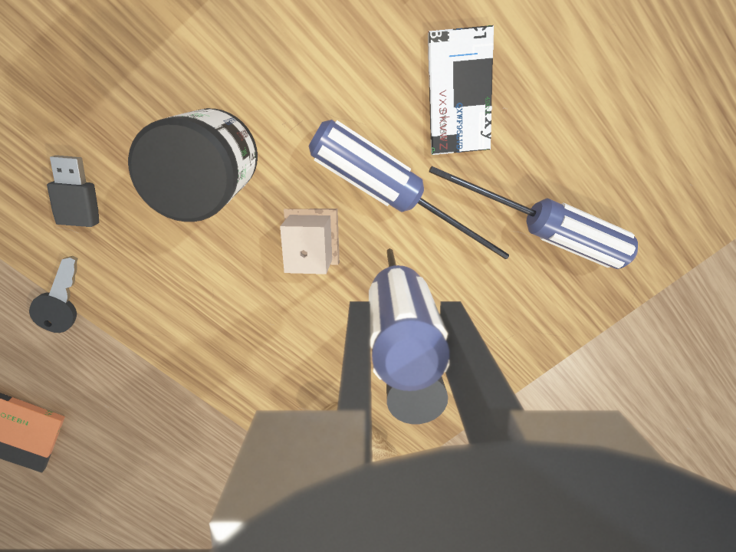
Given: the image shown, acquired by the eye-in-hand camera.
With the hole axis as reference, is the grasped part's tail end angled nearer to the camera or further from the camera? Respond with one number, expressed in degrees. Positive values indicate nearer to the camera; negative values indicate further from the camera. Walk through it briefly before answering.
Tip at (389, 251)
50 mm back along its center line: (396, 284)
If it were straight, that would be at (383, 302)
The difference has a component of 20.7 px nearer to the camera
At about 2.56 px/mm, that's 20.7 / 2.56 = 8.1 mm
Its tail end leans asin(8.1 / 50) = 9° that way, so its tip points further from the camera
So: 9

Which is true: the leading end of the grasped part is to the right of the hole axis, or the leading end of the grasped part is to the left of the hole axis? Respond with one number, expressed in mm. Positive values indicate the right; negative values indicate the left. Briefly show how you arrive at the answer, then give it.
Tip at (389, 251), hole at (303, 254)
Gap along the axis ≈ 0.3 mm
Pushed straight in, it lands at (389, 251)
Its miss has a component of 80.5 px to the right
Scale that way ≈ 2.18 px/mm
Offset = 80.5 / 2.18 = 36.9 mm
So: 36.9

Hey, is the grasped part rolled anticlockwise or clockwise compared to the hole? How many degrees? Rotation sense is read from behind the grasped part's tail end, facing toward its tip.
Can't tell exactly from this view: somewhere between 10° clockwise and 29° anticlockwise. A closer look or another angle would help.

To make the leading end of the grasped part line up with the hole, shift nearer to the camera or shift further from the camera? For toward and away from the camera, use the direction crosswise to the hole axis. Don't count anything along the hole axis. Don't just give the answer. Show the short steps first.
Tip at (389, 251), hole at (303, 254)
Gap along the axis ≈ 0.3 mm
Pushed straight in, it lands at (389, 251)
Its miss has a component of 31.8 px nearer to the camera
Scale that way ≈ 2.01 px/mm
Offset = 31.8 / 2.01 = 15.8 mm
So: Further

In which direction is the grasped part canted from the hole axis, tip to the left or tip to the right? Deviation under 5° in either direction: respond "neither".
neither
